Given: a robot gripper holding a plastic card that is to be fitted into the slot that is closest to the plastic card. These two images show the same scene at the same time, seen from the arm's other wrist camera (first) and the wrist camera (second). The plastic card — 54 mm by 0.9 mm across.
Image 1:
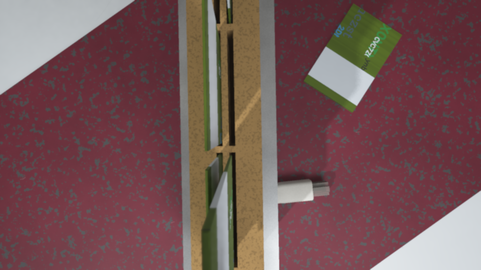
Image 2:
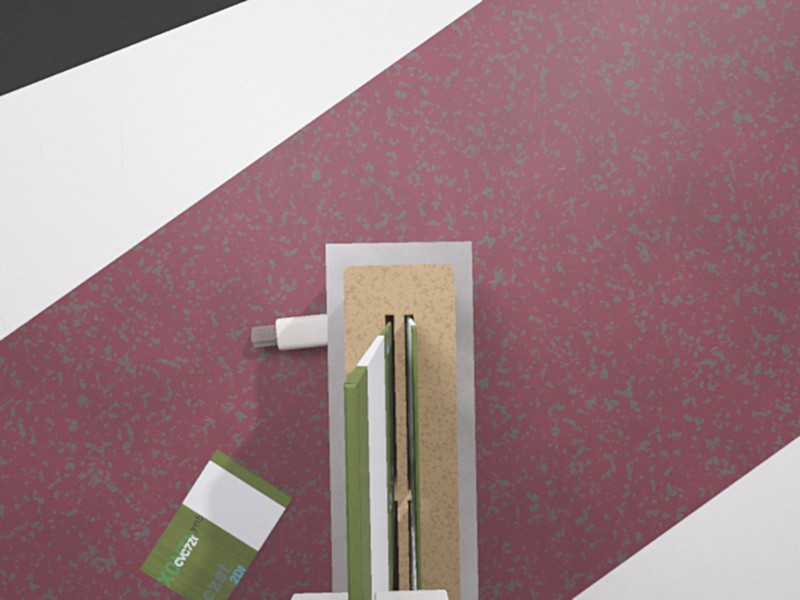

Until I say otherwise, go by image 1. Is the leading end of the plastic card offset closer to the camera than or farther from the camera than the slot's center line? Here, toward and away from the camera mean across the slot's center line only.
closer
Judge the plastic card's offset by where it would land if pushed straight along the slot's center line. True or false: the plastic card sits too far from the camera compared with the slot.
False
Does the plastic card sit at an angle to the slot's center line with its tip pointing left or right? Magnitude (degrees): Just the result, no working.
0°
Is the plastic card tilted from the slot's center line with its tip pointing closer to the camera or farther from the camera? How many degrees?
0°
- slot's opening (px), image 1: [233, 210]
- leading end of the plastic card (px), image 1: [231, 217]
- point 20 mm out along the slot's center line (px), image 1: [232, 224]
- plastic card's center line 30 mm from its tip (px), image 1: [229, 248]
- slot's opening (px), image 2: [391, 402]
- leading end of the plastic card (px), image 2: [391, 417]
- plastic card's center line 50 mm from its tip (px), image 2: [383, 510]
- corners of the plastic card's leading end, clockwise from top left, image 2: [388, 327], [391, 327], [394, 507], [391, 507]
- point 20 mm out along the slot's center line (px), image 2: [389, 421]
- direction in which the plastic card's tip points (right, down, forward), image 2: [-0.01, 0.00, 1.00]
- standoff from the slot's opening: 13.7 mm
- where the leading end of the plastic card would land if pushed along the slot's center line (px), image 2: [392, 405]
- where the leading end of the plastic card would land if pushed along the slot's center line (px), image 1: [232, 208]
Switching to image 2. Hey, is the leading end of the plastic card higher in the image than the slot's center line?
no
